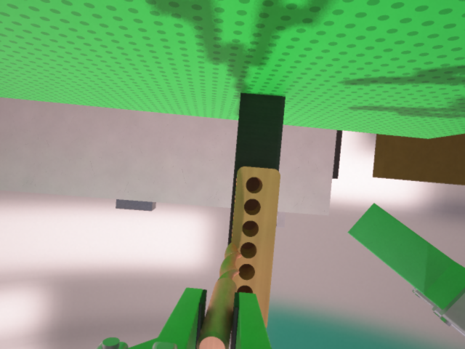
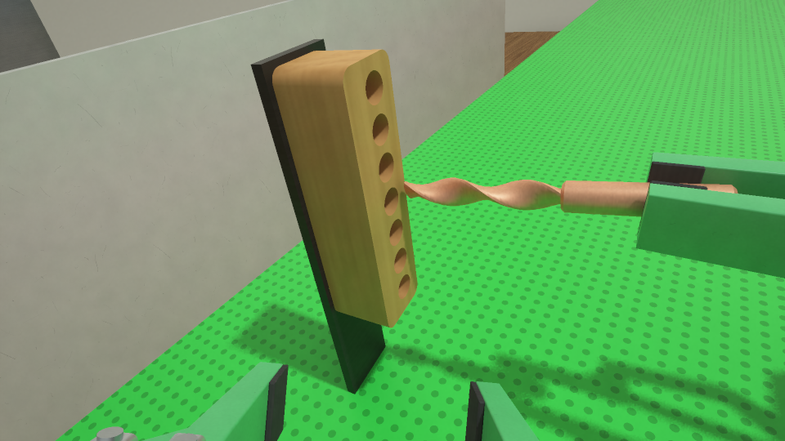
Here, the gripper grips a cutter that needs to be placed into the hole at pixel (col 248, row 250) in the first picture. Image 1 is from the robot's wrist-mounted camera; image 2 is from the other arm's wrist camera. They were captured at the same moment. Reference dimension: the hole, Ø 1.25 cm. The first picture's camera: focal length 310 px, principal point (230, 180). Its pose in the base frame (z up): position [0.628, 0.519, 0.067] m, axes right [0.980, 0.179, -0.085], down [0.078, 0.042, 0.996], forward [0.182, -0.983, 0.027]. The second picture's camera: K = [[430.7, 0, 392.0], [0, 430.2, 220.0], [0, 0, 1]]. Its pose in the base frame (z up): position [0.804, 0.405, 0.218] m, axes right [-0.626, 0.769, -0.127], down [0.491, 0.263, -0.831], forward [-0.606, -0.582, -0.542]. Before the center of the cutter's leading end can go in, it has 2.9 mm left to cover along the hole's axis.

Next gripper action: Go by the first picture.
Tilt the cutter's back end 4° right and 4° up in the image, pivoting on its leading end. Shift the cutter 0.0108 m right and 0.0008 m down in the image. Then push it straight in.
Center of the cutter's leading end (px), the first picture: (234, 250)
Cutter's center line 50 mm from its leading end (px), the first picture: (228, 277)
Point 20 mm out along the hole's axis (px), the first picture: (249, 257)
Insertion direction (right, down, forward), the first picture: [0.02, -0.03, 1.00]
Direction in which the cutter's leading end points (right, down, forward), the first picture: [0.08, -0.09, 0.99]
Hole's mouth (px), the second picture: (391, 201)
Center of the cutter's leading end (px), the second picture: (408, 190)
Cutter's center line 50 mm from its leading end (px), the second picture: (524, 194)
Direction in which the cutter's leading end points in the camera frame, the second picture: [-0.89, -0.07, 0.45]
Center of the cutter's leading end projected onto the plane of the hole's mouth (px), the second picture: (402, 189)
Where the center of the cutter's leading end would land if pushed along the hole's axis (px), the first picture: (234, 249)
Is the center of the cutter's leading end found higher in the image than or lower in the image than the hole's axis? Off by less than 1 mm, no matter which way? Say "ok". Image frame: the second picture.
Higher
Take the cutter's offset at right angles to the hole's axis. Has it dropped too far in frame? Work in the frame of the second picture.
No
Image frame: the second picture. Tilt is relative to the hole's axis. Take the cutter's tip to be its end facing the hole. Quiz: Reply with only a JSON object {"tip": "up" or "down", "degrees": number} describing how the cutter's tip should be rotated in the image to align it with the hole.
{"tip": "up", "degrees": 5}
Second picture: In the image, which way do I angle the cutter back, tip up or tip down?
Tip up
